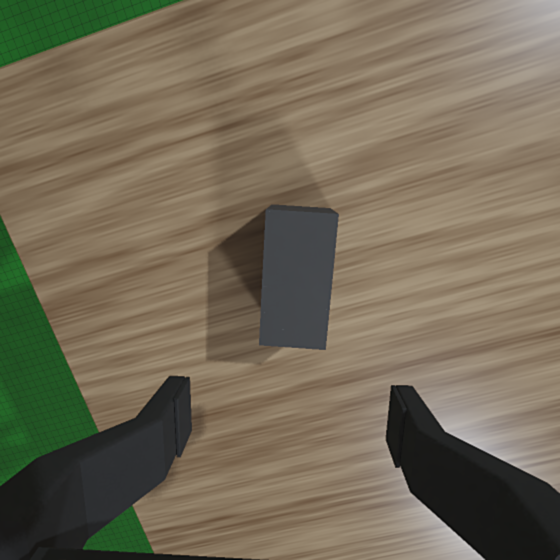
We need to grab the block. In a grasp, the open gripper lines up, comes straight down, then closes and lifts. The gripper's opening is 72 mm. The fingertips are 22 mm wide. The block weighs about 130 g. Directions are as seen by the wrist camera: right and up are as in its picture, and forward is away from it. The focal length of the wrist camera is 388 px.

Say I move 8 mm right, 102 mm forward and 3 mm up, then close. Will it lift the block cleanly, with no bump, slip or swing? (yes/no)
no

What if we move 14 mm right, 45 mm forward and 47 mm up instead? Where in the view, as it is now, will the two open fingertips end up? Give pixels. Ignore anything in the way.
(242, 278) and (391, 283)

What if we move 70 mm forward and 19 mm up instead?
(220, 329) and (351, 333)

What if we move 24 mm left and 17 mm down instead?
(126, 448) and (321, 457)
